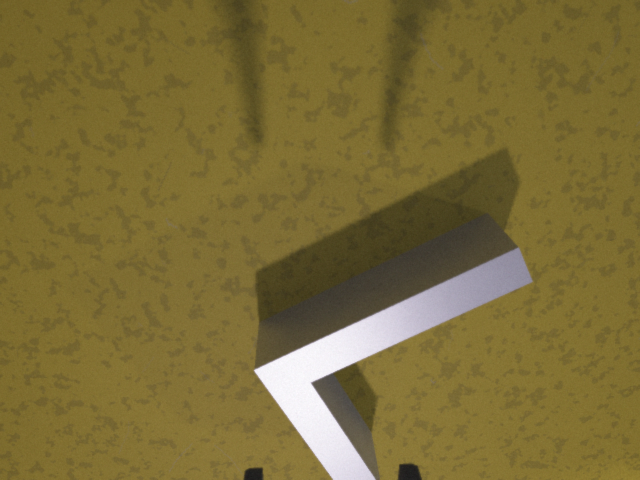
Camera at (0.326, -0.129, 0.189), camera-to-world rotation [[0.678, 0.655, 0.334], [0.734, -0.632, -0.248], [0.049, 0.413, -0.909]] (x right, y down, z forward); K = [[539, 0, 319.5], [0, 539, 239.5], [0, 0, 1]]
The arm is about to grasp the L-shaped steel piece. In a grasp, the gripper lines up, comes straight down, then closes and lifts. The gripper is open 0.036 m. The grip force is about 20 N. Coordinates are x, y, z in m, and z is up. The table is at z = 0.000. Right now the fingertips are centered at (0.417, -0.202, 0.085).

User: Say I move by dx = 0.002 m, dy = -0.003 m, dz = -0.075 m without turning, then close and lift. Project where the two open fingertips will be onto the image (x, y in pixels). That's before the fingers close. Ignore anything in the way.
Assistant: (271, 328) and (362, 327)

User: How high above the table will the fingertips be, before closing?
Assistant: 0.010 m

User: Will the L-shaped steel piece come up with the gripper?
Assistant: No.
